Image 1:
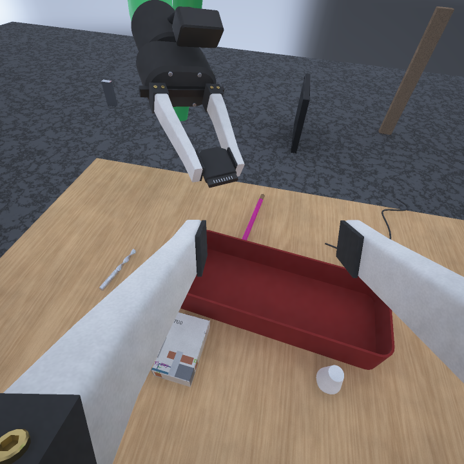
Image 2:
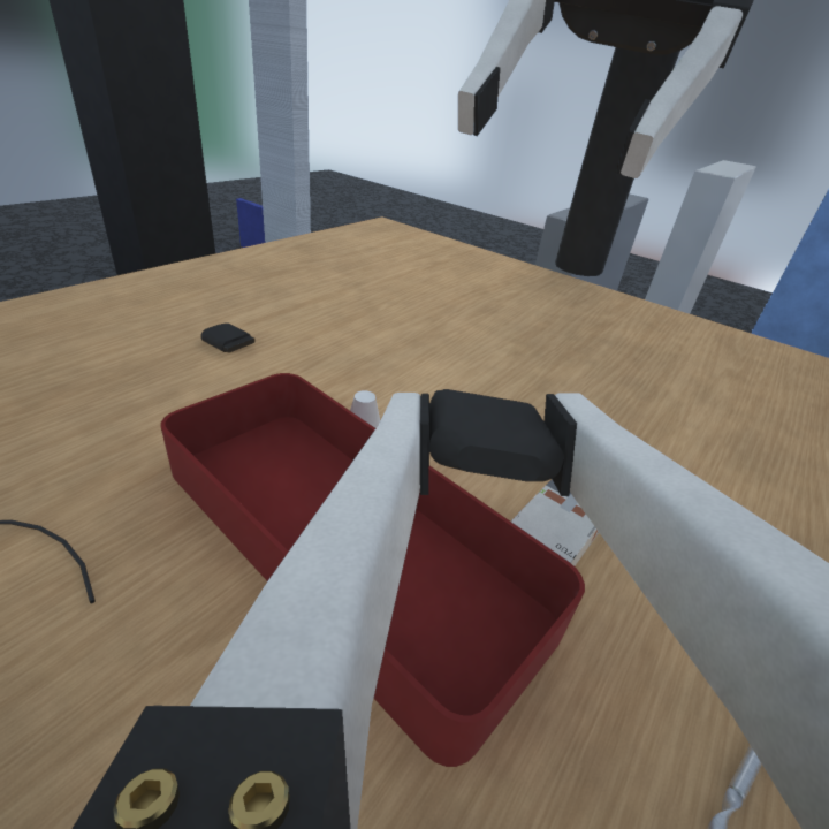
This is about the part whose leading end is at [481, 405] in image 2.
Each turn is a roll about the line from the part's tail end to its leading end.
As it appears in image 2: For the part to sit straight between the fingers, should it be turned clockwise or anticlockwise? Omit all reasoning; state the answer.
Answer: anticlockwise
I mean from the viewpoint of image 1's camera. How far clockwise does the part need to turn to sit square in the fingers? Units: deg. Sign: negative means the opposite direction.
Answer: 10
